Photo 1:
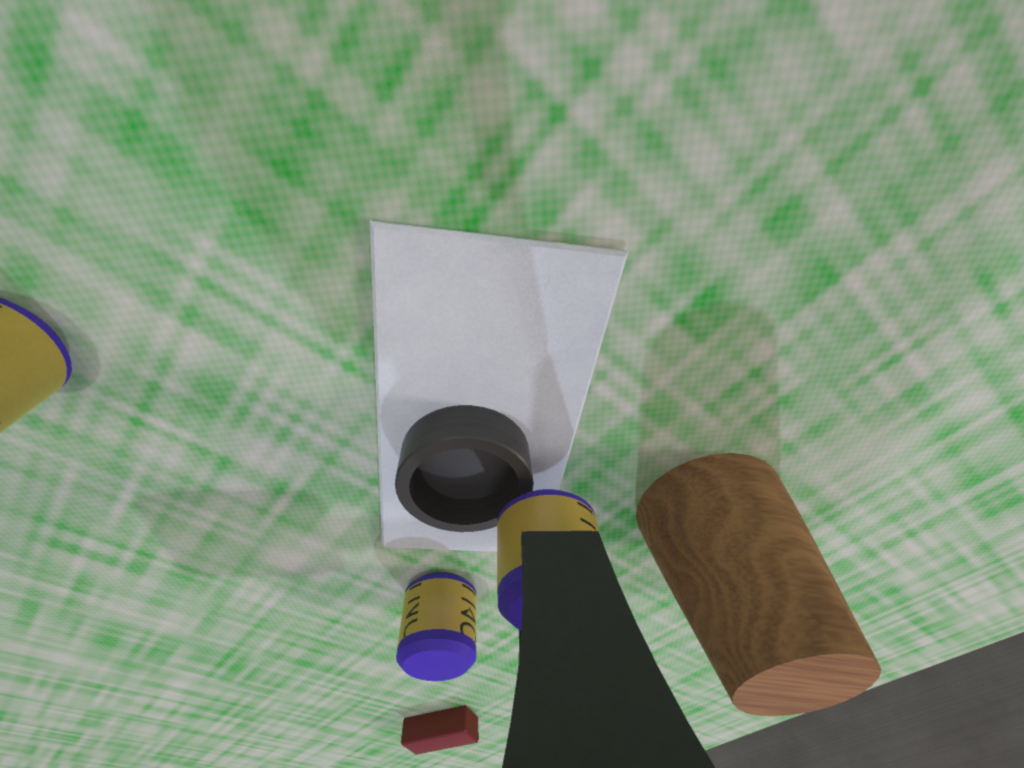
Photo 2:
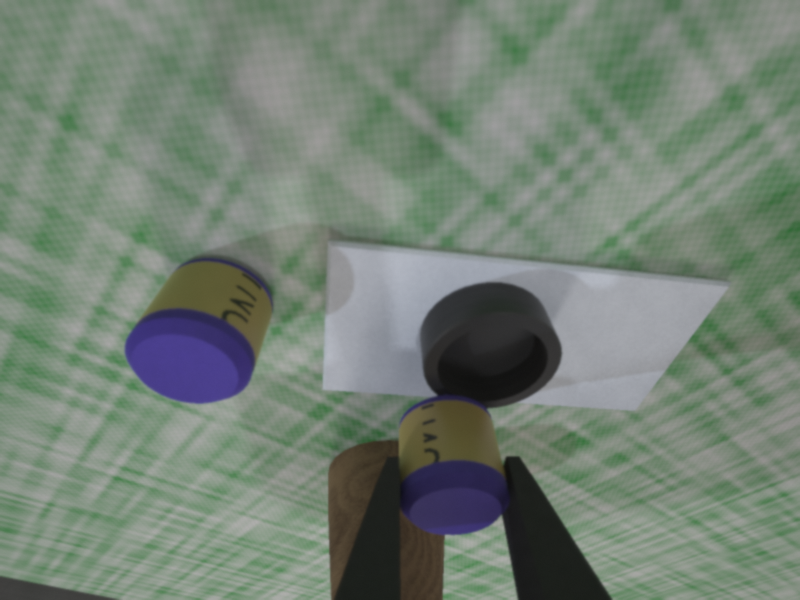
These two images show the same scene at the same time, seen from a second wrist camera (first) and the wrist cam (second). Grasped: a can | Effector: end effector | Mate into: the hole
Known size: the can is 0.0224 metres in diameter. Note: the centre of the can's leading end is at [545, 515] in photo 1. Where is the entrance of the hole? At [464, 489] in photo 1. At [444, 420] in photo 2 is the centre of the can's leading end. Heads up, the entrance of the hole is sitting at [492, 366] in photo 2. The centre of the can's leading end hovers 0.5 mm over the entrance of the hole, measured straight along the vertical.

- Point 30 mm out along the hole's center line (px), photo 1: [460, 627]
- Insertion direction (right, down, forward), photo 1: [-0.04, -0.57, 0.82]
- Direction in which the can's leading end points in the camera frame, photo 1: [-0.01, -0.59, 0.81]
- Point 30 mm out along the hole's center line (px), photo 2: [528, 502]
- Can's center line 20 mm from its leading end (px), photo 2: [453, 499]
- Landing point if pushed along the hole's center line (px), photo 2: [444, 418]
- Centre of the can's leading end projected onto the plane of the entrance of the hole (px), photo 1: [545, 513]
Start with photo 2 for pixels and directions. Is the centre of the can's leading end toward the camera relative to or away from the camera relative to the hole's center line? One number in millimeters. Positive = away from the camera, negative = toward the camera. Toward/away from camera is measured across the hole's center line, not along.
15.7
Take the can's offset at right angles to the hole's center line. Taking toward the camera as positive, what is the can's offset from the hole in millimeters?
-15.7 mm
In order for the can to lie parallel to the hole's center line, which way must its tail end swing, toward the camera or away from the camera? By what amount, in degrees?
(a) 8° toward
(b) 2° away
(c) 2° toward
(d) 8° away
b
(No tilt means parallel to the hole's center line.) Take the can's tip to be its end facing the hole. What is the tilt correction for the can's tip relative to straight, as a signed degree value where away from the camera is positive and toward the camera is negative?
-2°
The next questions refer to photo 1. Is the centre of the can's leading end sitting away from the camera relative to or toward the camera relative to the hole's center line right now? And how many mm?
Away, 10.1 mm
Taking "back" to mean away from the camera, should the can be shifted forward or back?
forward
